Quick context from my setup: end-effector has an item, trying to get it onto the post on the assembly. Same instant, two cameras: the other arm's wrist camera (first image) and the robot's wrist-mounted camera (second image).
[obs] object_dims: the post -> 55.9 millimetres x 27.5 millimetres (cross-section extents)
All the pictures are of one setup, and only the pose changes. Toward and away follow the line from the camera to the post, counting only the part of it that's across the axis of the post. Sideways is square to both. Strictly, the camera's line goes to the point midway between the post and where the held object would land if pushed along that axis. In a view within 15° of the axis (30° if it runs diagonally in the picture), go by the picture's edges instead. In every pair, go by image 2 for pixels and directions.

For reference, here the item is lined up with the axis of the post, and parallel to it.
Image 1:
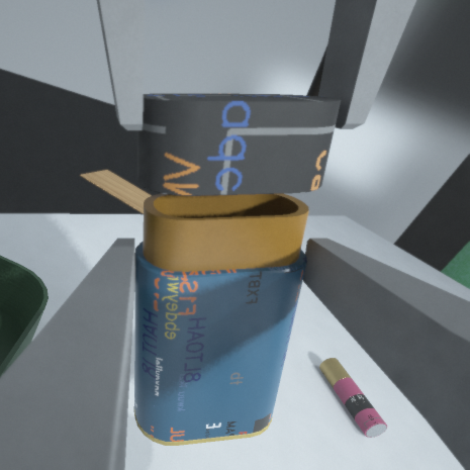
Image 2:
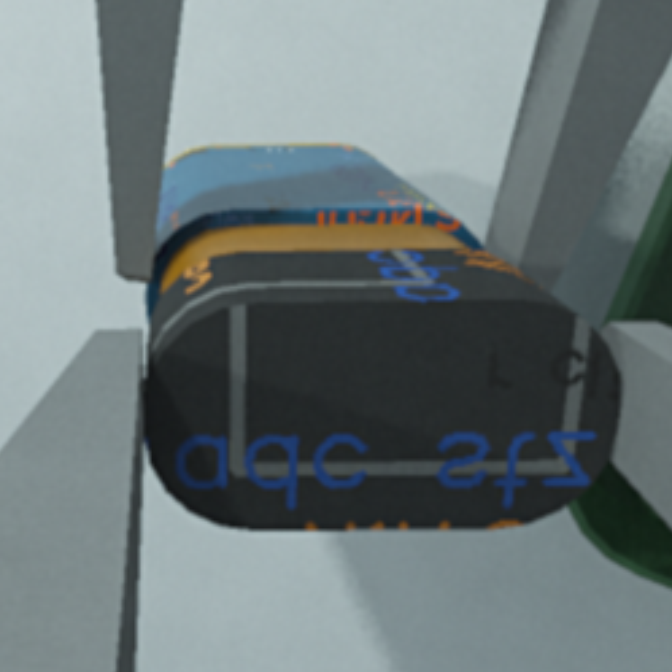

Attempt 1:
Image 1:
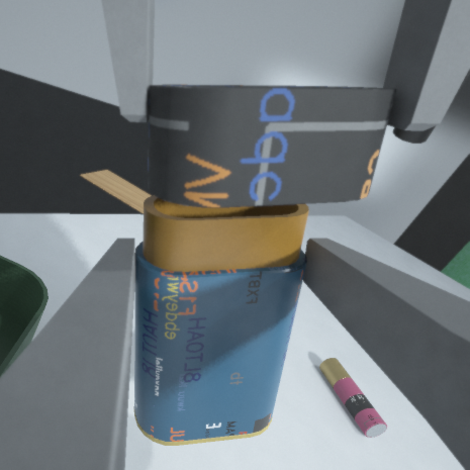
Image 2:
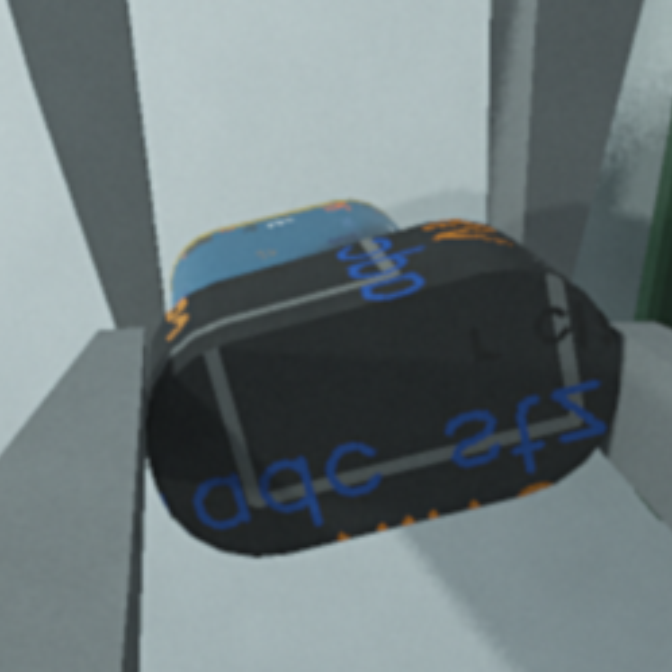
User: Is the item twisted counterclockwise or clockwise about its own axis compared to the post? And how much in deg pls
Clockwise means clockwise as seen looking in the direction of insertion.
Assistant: 2° counterclockwise
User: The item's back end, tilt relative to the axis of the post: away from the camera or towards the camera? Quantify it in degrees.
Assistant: 1° away
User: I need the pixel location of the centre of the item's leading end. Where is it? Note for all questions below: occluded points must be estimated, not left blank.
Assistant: (343, 348)
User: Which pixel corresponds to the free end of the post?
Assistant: (356, 431)
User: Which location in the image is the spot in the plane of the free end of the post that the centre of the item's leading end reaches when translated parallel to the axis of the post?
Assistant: (330, 322)

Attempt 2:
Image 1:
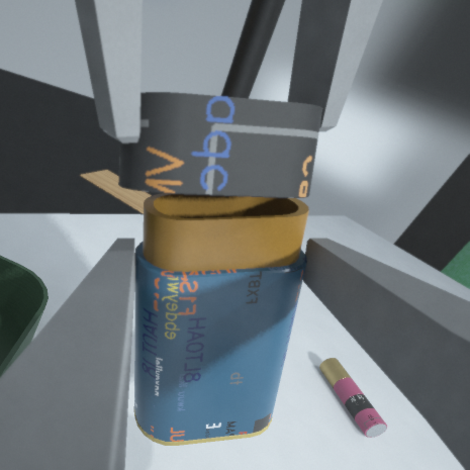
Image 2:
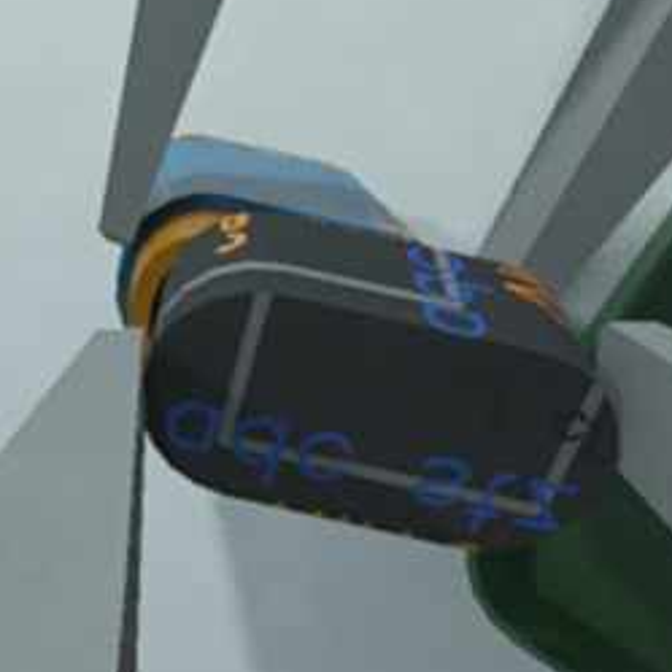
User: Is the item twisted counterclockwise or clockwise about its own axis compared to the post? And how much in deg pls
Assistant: 1° counterclockwise
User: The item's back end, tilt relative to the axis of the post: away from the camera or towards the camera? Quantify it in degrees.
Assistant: 6° away
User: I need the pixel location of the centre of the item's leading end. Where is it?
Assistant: (359, 331)
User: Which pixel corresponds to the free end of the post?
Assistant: (302, 338)
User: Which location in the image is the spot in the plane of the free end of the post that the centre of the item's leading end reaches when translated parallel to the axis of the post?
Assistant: (351, 317)
